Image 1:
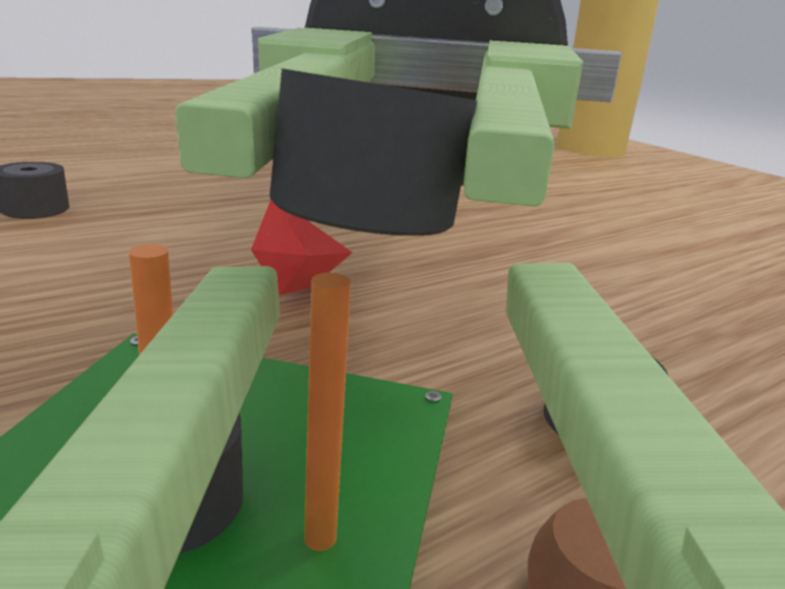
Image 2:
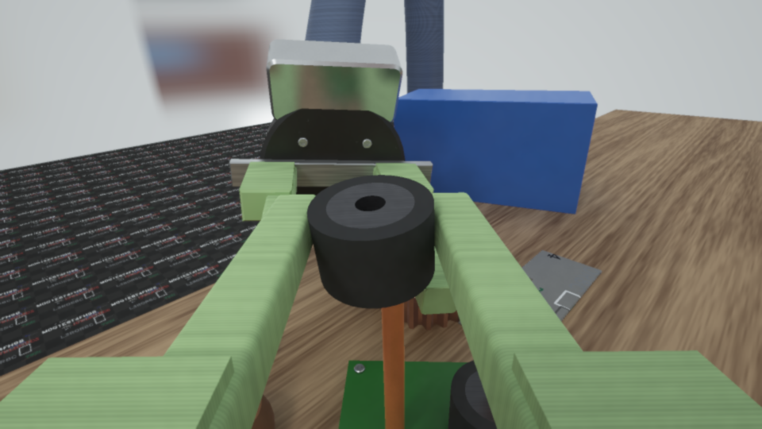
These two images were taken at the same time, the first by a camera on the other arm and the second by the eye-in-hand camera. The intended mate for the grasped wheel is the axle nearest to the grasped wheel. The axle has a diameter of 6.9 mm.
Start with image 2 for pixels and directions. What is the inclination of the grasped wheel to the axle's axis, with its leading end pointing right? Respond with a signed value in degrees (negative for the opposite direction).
3
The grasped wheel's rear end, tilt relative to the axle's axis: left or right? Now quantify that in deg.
Left, 3 degrees
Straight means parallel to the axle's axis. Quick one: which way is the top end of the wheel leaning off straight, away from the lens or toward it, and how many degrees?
Toward the lens, 7°
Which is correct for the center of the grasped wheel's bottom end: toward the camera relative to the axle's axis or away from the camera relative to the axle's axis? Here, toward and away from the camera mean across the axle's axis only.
Toward
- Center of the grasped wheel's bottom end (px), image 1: (362, 212)
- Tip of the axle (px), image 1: (331, 280)
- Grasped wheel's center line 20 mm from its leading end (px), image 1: (379, 92)
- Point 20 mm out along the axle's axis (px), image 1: (336, 169)
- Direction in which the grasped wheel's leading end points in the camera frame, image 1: [-0.16, 0.94, 0.31]
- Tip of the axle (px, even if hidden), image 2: (392, 296)
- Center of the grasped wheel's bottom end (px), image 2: (377, 268)
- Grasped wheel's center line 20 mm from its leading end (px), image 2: (370, 207)
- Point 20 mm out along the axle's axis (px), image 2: (391, 237)
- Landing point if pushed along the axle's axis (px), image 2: (378, 303)
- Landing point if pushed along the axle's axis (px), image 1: (358, 276)
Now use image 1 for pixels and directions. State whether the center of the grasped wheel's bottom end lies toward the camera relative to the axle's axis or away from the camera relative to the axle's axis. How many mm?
Away, 2.4 mm
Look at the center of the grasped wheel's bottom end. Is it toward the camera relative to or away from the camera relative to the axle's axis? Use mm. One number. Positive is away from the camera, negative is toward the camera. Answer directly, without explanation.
2.4
